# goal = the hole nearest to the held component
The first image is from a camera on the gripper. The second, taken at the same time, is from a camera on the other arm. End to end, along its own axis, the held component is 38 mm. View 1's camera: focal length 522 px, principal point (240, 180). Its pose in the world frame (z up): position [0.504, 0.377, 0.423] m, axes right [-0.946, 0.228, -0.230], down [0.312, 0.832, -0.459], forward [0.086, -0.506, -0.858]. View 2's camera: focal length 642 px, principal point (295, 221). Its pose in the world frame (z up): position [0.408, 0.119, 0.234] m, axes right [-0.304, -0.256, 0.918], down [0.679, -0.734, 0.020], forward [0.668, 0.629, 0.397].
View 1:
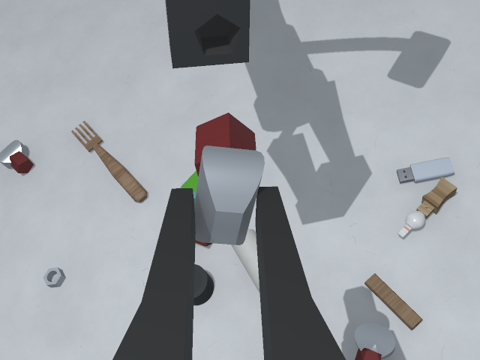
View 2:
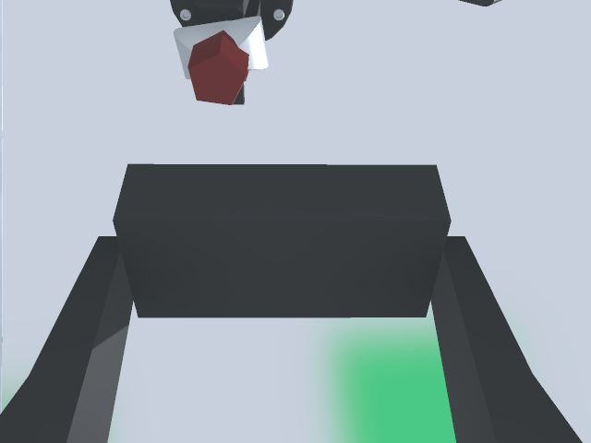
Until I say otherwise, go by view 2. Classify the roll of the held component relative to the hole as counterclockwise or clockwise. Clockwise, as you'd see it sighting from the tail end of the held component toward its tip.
Clockwise

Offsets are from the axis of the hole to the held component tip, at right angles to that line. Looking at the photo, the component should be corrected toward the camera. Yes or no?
Yes

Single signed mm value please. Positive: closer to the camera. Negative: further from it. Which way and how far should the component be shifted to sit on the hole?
6

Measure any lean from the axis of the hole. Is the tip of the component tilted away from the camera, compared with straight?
No

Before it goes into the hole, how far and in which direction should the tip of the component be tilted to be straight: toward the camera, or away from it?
7° away from the camera

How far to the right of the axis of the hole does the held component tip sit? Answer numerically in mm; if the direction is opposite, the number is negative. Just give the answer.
1
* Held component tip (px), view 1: (224, 135)
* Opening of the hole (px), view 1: (217, 36)
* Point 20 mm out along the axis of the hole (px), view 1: (224, 63)
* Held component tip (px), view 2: (216, 81)
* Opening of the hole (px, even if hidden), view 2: (193, 206)
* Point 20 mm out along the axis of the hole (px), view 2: (201, 152)
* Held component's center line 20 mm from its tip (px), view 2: (220, 55)
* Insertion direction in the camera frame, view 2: [0.01, 0.70, -0.71]
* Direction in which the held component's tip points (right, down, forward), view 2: [0.02, 0.61, -0.79]
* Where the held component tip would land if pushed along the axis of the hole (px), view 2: (197, 225)
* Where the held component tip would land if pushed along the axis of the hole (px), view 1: (202, 37)
